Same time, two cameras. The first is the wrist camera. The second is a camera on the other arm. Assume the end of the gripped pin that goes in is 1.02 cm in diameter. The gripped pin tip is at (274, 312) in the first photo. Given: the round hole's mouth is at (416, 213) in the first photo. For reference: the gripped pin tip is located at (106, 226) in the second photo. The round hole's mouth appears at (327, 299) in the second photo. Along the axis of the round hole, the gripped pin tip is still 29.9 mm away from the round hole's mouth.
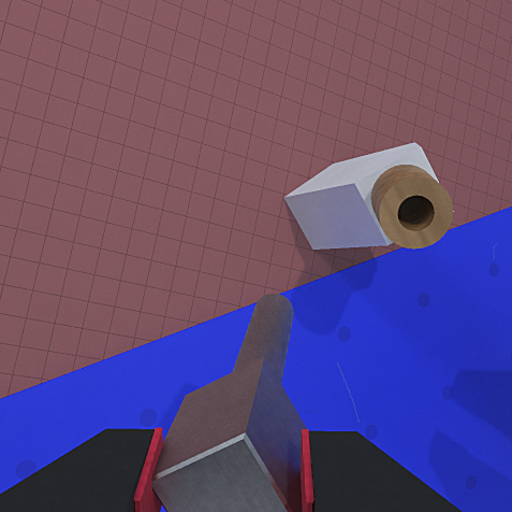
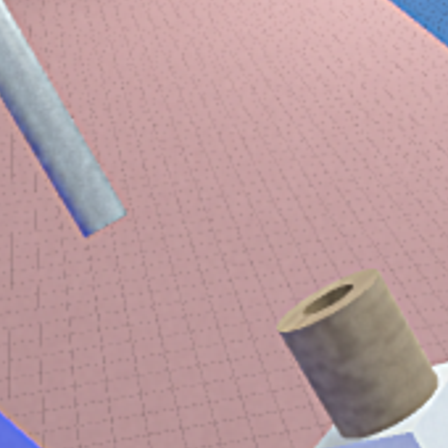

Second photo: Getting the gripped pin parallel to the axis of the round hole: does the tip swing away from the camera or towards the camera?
Away
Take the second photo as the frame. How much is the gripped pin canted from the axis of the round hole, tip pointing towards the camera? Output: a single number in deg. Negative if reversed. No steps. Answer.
3
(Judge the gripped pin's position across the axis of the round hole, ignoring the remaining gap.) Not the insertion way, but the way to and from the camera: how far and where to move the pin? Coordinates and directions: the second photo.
33.8 mm closer to the camera
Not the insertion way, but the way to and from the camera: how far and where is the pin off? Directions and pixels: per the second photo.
33.8 mm too far from the camera
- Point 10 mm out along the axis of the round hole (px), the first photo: (422, 221)
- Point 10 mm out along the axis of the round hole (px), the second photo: (300, 252)
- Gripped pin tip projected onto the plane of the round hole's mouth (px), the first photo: (277, 276)
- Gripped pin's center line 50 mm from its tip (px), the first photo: (251, 398)
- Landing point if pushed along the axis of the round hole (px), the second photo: (181, 346)
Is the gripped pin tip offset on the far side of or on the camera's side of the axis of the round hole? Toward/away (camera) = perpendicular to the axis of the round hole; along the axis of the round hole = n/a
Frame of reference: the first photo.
Far side
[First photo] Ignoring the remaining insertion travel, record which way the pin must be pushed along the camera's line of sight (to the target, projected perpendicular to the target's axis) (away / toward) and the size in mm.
Toward, 8.5 mm
